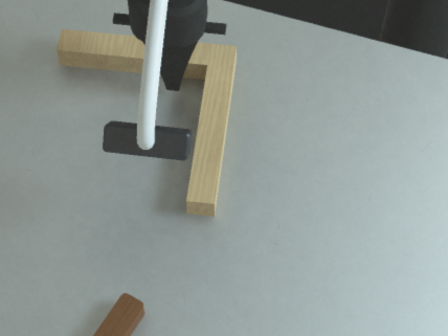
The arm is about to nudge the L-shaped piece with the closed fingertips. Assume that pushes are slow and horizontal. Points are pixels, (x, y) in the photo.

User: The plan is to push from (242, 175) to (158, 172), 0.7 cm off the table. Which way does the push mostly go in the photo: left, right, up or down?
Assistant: left

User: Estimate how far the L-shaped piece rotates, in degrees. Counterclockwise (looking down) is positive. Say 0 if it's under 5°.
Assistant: -27
